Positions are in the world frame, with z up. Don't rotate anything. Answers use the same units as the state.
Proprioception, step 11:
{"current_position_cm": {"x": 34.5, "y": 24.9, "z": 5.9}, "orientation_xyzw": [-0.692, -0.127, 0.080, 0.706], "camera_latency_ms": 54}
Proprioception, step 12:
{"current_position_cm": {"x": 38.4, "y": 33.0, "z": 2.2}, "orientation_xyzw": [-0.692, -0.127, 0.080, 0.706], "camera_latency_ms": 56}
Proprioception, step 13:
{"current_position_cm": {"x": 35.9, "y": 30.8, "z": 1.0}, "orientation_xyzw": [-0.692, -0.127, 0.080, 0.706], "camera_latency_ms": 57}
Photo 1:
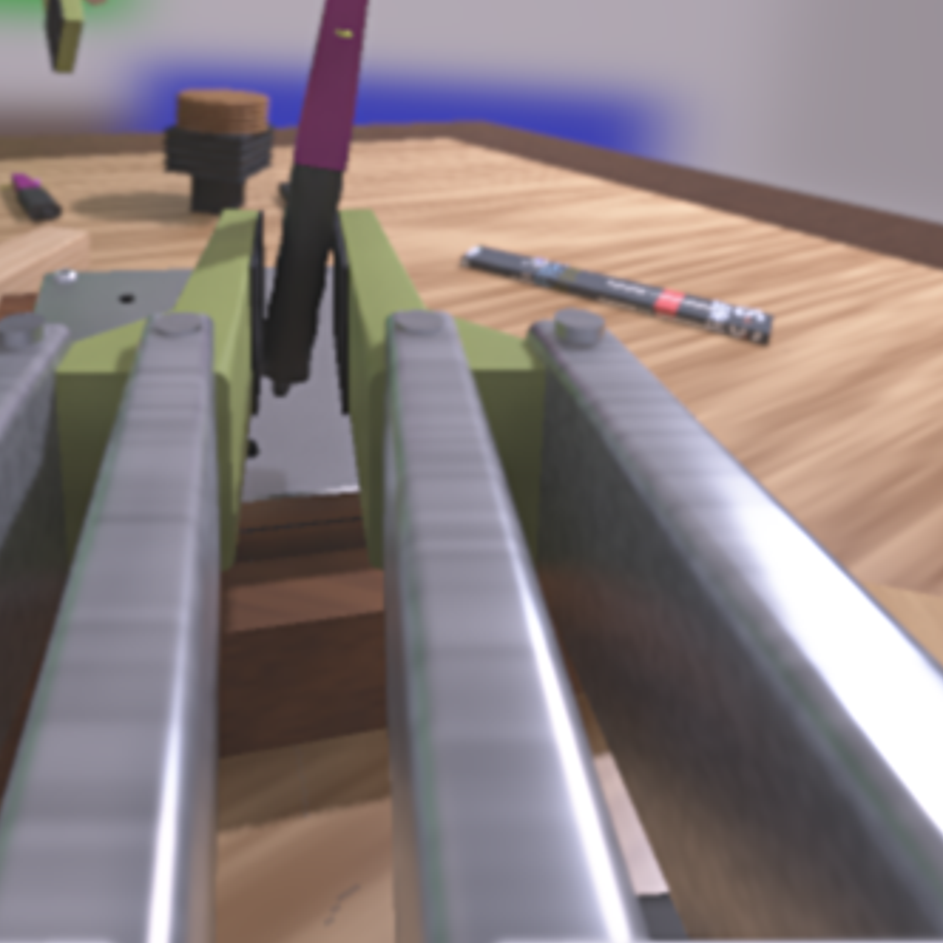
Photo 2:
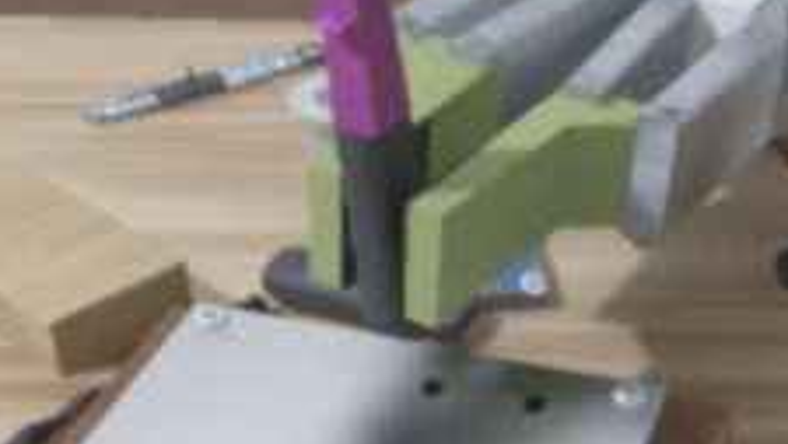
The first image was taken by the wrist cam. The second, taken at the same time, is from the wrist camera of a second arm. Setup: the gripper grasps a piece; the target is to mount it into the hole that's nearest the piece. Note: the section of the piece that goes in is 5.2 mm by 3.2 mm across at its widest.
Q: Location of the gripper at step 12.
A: {"x": 38.4, "y": 33.0, "z": 2.2}

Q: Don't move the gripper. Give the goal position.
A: {"x": 35.9, "y": 30.8, "z": 1.0}

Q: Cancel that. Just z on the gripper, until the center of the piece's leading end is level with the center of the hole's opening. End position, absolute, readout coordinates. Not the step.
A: {"x": 35.9, "y": 30.8, "z": 0.0}

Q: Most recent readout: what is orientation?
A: [-0.692, -0.127, 0.080, 0.706]
